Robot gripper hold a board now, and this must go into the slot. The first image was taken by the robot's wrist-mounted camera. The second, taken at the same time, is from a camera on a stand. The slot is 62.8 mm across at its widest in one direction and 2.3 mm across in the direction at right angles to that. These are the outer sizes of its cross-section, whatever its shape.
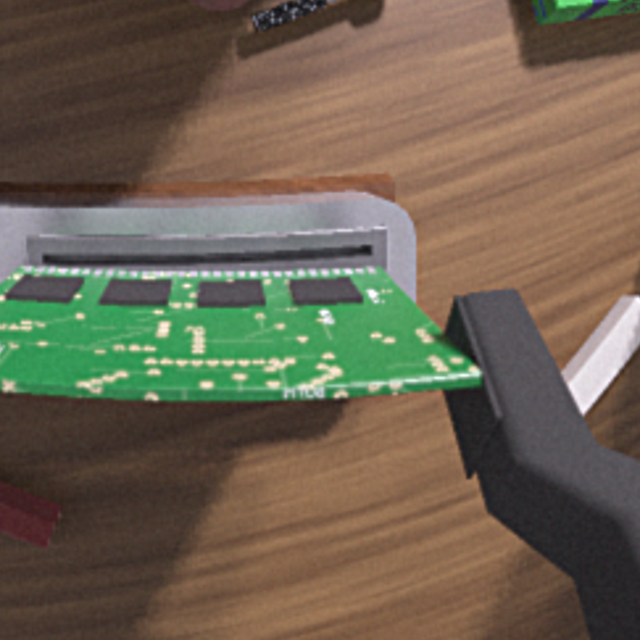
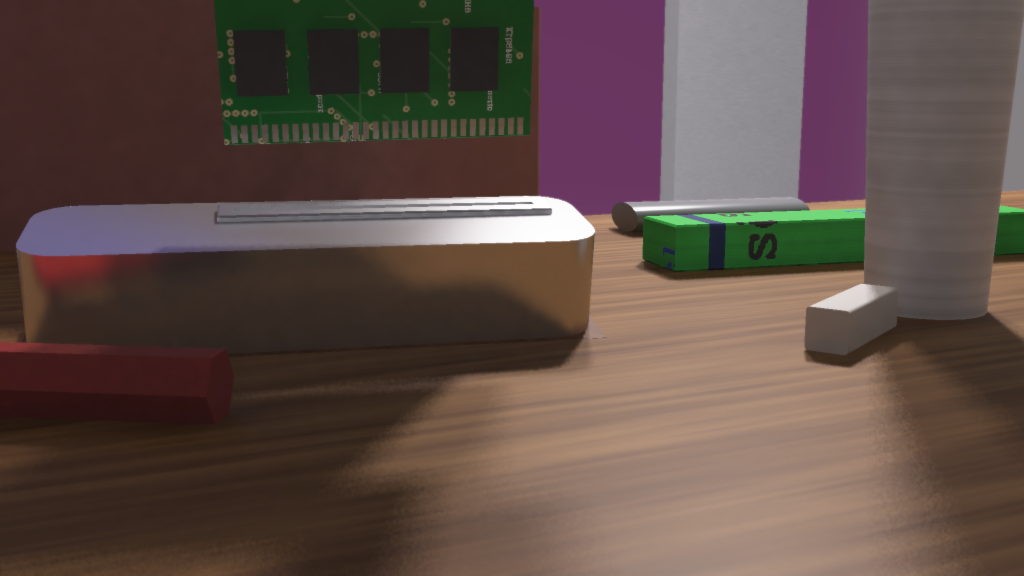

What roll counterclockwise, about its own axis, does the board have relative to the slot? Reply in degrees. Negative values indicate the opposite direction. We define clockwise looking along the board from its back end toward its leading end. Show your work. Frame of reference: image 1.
Across its leading end, its midline runs from (26, 270) to (374, 271)
Matched to the slot, that would run from (26, 274) to (374, 267)
So it's rolled about 1° clockwise
Answer: -1

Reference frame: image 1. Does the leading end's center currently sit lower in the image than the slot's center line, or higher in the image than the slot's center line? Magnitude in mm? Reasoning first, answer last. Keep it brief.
Leading end at (199, 275), slot at (207, 259)
Gap along the axis ≈ 14.3 mm
Pushed straight in, it lands at (199, 262)
Its miss has a component of 2.8 px down in the image
Scale that way ≈ 5.13 px/mm
Offset = 2.8 / 5.13 = 0.5 mm
Answer: 0.5 mm lower

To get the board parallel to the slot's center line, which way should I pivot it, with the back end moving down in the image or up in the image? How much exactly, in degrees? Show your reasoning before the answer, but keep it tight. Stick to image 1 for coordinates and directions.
Leading end at (199, 275)
50 mm back along its center line: (191, 381)
If it were straight, that would be at (204, 358)
The difference has a component of 23.2 px down in the image
At about 8.45 px/mm, that's 23.2 / 8.45 = 2.7 mm
Its back end leans asin(2.7 / 50) = 3° that way, so its leading end points up in the image
Answer: 3 deg up

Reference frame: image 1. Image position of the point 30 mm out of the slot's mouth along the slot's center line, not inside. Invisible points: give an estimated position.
(211, 291)

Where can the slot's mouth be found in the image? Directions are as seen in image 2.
(388, 206)

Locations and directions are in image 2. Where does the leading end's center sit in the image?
(380, 139)

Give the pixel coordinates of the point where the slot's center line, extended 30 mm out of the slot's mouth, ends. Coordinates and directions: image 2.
(388, 62)

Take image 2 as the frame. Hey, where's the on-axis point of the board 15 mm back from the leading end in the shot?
(379, 66)

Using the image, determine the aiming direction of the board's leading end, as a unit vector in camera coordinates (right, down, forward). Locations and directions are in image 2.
[-0.02, 0.92, 0.39]

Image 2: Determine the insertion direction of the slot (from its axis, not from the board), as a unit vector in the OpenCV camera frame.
[-0.04, 0.94, 0.34]

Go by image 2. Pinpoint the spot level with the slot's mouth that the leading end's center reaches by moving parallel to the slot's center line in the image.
(380, 207)

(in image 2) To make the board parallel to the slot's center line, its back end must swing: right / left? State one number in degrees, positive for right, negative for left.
+1
